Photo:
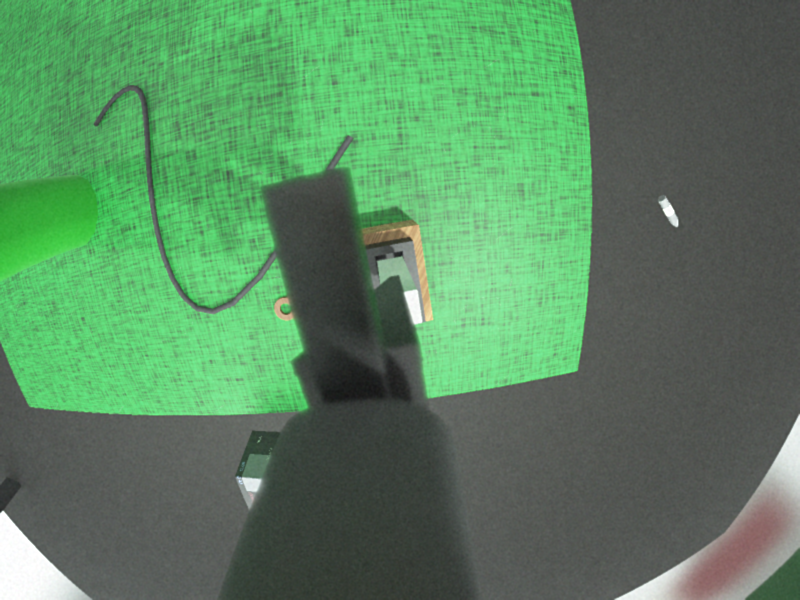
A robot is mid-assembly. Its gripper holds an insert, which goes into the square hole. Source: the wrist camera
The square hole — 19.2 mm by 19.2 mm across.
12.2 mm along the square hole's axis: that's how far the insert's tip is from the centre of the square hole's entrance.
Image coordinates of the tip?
(392, 270)
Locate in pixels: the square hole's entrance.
(390, 266)
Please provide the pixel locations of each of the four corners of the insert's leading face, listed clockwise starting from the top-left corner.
(377, 261), (402, 256), (406, 280), (382, 284)
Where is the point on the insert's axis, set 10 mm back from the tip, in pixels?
(393, 274)
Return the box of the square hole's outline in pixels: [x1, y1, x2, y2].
[375, 251, 406, 282]
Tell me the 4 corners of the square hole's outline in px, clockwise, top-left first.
(375, 256), (402, 251), (406, 277), (380, 282)
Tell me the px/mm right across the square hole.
1.4
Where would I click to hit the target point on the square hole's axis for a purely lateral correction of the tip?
(392, 271)
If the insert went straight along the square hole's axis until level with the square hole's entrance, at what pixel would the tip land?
(390, 266)
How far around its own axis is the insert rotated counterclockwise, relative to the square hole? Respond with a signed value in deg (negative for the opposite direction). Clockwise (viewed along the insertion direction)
0
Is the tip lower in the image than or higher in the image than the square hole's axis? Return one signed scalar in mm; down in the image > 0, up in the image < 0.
-0.4
